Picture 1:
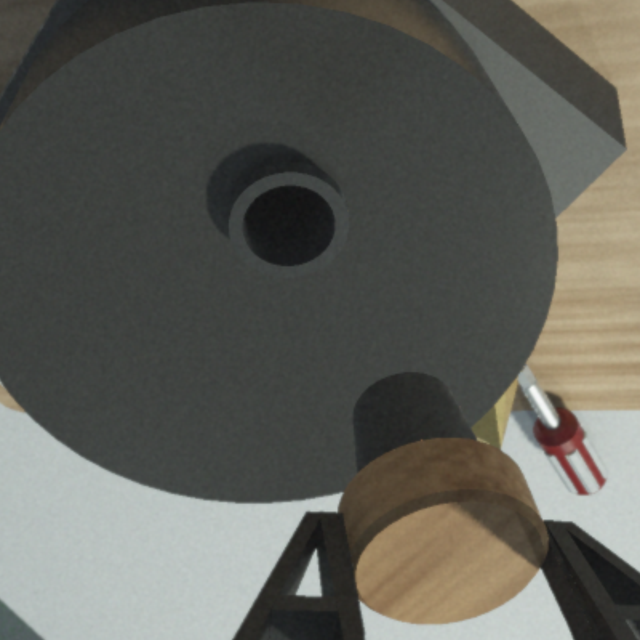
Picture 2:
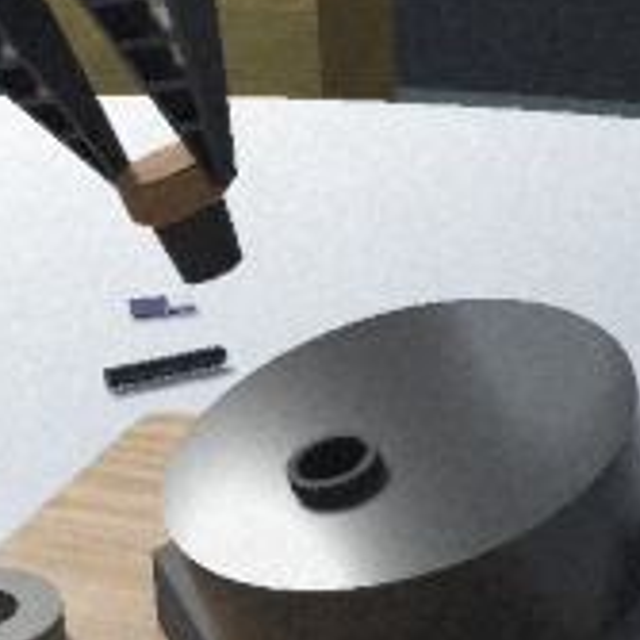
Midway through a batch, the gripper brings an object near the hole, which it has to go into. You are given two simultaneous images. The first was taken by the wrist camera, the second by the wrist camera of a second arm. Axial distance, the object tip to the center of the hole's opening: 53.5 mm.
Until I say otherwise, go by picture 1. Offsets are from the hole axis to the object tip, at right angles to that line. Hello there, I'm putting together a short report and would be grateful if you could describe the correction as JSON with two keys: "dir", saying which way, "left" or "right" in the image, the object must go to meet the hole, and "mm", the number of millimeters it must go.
{"dir": "left", "mm": 14}

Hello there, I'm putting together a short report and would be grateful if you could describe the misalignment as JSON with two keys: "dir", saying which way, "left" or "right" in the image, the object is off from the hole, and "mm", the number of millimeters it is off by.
{"dir": "right", "mm": 14}

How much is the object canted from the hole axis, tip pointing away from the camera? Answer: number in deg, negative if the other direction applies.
-1

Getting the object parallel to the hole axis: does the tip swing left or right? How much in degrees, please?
3° right

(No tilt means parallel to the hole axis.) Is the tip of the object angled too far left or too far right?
Too far left

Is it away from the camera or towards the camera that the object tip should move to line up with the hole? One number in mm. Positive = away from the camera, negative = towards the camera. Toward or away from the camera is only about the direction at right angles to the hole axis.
-3

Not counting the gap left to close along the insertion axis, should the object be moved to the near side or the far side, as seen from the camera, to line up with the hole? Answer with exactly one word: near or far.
near

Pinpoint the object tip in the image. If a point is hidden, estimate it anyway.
[403, 411]

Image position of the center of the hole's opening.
[289, 227]

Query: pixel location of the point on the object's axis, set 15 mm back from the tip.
[425, 486]

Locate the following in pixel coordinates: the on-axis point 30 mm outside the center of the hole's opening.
[297, 316]

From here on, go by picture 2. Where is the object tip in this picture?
[212, 267]

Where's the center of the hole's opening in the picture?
[331, 458]

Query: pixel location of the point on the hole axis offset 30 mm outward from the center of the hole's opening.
[293, 354]

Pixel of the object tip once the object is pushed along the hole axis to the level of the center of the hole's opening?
[284, 452]

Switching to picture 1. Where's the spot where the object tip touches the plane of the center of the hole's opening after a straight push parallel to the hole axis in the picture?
[362, 229]
